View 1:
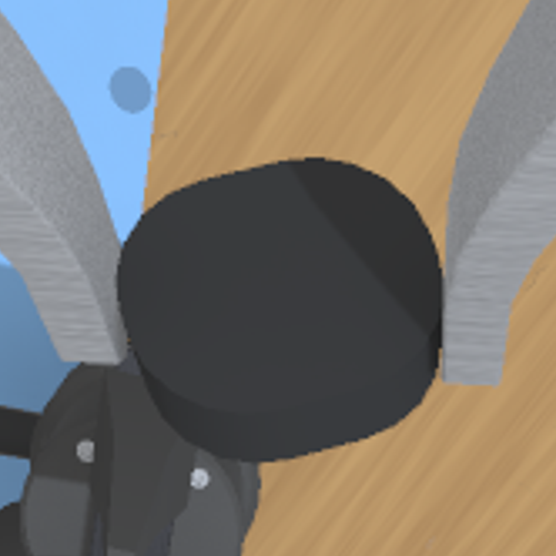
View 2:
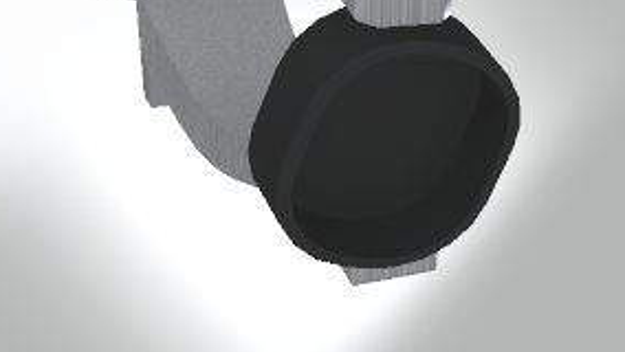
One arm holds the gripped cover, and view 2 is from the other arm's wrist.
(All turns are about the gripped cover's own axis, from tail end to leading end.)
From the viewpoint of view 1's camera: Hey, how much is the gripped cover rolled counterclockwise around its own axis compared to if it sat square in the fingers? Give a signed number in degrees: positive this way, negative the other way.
20
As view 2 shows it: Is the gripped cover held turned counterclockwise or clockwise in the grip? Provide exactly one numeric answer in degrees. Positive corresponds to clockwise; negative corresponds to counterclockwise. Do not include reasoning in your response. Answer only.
20
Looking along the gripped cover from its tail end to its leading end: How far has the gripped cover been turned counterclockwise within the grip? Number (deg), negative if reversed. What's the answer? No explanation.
20
